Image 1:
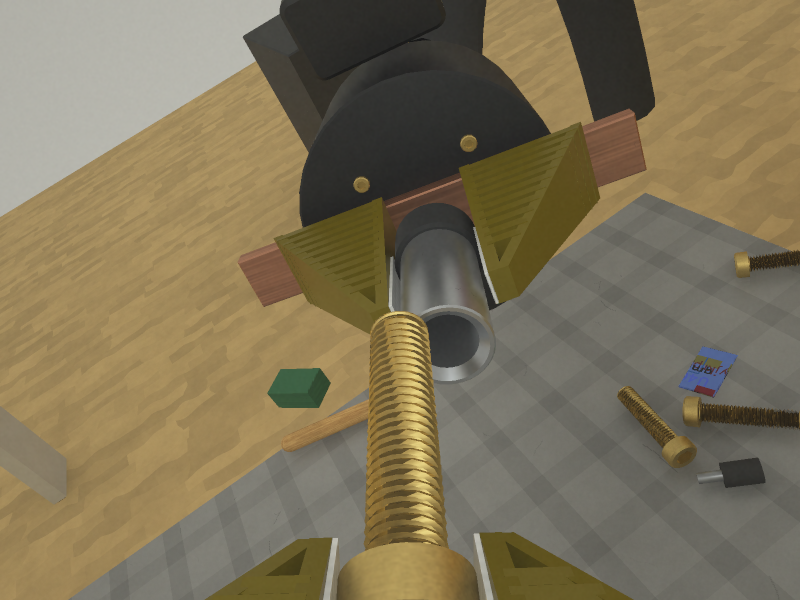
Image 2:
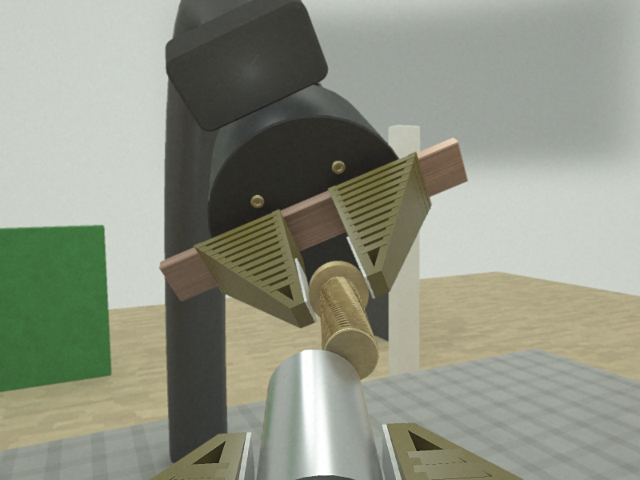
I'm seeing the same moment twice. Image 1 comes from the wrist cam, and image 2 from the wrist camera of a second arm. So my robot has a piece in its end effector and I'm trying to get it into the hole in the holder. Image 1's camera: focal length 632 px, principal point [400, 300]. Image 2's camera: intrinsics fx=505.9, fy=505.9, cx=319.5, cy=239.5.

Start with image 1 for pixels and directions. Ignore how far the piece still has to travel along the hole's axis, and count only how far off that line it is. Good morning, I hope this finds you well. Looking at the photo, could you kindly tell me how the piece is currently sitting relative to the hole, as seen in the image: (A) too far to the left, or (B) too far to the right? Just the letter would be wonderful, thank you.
A
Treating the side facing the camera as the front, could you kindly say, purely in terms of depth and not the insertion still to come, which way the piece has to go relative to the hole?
Toward the back
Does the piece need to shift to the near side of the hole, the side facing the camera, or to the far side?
far
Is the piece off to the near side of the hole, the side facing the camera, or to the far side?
near
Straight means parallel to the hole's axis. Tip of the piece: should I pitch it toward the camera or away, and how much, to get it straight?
Away, 7°
